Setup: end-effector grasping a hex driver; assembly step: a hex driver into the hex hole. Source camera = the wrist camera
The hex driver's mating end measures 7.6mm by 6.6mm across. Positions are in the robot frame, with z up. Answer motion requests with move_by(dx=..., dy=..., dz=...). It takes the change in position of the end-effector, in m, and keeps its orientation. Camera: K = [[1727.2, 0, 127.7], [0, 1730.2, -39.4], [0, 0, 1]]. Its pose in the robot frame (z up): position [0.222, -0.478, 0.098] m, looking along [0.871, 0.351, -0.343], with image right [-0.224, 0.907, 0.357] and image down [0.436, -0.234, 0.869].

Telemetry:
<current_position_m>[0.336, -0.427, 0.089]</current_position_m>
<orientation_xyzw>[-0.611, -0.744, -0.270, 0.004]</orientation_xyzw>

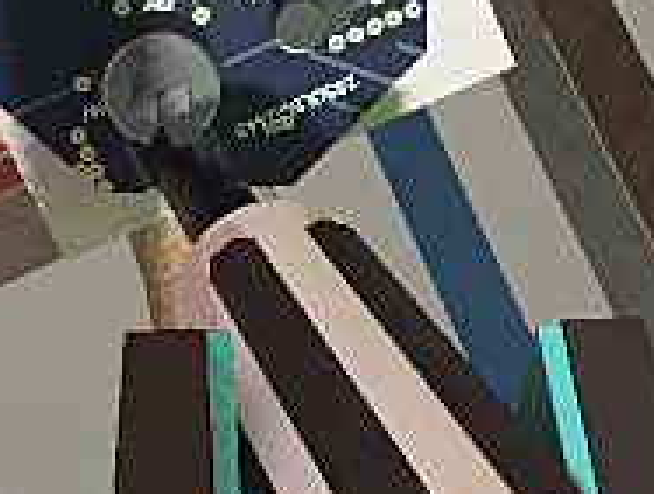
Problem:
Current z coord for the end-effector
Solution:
0.089
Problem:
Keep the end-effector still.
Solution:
move_by(dx=0.000, dy=0.000, dz=0.000)
